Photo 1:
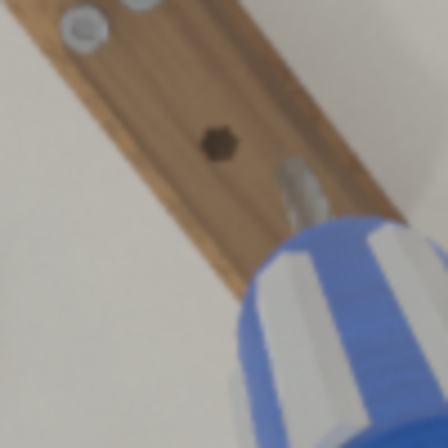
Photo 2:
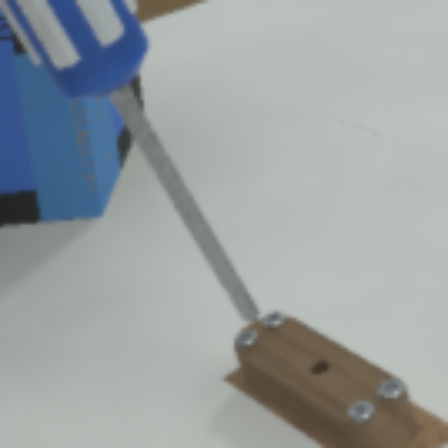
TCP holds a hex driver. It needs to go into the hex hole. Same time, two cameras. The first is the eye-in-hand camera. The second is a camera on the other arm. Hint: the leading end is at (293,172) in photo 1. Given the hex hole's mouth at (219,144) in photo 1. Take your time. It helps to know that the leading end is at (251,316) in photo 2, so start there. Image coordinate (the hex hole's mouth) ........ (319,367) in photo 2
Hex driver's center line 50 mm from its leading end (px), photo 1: (337,284)
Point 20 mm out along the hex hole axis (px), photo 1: (201,194)
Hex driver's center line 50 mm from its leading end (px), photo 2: (143,132)
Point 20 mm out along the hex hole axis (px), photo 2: (295,294)
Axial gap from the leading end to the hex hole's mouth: 18.3 mm
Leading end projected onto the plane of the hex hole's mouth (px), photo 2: (275,383)
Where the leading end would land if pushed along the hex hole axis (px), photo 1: (304,128)
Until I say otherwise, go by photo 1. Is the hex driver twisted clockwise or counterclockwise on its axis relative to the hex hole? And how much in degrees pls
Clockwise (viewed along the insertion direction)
Unclear from this view: somewhere between 9 degrees clockwise and 23 degrees counterclockwise. I'd look again from closer, or from another side.
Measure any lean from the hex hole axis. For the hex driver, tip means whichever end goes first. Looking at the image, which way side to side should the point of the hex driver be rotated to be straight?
Right
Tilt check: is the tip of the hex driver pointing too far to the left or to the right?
left
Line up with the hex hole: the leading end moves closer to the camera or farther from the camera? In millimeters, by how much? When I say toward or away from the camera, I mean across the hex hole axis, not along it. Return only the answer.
Farther, 4.8 mm
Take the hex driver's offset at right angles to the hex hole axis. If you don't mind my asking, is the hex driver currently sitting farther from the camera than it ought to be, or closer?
closer
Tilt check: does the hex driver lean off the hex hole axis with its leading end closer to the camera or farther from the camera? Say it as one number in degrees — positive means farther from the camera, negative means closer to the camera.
8
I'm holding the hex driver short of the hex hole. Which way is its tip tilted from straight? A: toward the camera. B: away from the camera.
B
